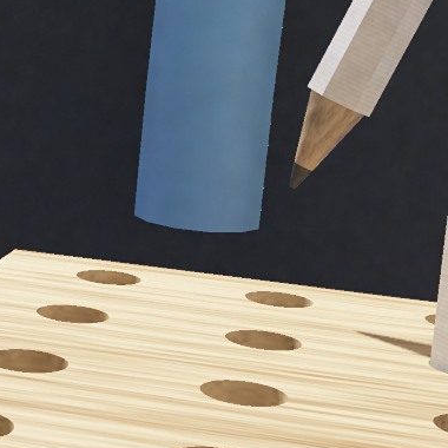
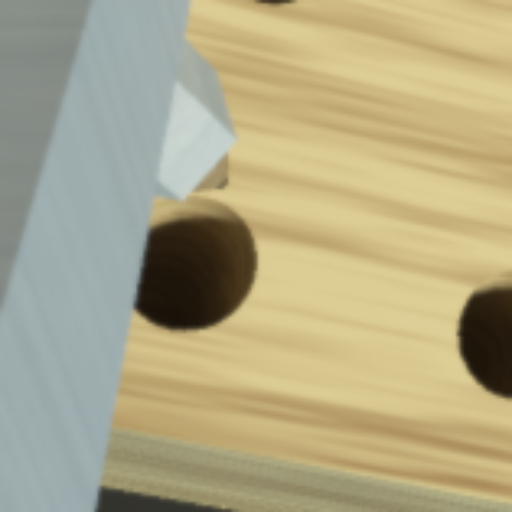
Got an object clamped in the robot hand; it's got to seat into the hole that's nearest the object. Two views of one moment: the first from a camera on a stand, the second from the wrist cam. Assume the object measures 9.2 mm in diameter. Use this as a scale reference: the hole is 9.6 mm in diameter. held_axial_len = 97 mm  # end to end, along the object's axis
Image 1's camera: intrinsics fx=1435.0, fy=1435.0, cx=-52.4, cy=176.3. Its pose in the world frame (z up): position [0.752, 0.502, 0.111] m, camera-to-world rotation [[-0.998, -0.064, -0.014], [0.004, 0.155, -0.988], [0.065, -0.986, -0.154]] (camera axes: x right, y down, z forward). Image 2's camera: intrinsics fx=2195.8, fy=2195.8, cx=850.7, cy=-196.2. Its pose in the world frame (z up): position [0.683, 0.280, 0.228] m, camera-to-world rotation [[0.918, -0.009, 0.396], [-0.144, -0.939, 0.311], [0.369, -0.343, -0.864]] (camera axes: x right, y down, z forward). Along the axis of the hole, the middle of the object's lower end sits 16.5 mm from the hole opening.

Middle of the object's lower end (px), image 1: (292,187)
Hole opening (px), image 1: (278,299)
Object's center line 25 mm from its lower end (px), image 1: (380,23)
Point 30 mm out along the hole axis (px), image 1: (300,88)
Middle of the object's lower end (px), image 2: (221,181)
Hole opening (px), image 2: (188,263)
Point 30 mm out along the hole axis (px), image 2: (243,180)
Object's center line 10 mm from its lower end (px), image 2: (177,143)
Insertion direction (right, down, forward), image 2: [-0.37, 0.34, 0.86]
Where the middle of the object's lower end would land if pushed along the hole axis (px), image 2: (193,226)
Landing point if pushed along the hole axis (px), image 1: (280,303)
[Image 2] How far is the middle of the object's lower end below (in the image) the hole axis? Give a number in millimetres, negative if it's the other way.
-2.6
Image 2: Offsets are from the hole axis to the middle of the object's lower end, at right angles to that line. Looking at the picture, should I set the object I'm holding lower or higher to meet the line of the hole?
lower
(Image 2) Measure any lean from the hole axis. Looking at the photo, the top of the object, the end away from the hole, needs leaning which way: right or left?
right
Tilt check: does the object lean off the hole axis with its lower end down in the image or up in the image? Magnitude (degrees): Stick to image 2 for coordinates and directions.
Down, 1°
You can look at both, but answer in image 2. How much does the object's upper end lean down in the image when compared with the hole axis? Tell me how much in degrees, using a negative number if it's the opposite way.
-1
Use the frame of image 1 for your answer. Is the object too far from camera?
No
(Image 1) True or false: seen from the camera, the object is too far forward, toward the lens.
True
